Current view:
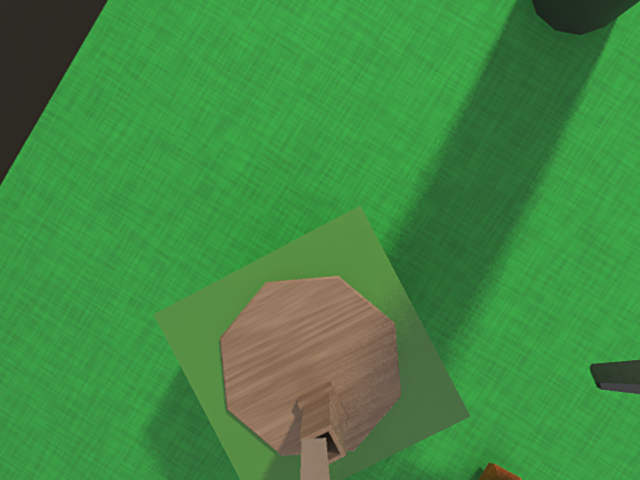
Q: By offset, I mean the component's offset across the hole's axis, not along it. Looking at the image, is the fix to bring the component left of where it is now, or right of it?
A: The fix is to bring it right.

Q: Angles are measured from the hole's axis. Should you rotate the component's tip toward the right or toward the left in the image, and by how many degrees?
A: Toward the right, 3°

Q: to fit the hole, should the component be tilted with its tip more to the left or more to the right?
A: right

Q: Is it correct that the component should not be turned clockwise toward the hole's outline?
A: Yes

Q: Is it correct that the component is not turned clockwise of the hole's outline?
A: No

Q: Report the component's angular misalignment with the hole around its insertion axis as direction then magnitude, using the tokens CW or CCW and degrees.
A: CW 26

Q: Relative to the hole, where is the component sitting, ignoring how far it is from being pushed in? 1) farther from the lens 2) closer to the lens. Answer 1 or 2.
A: 2
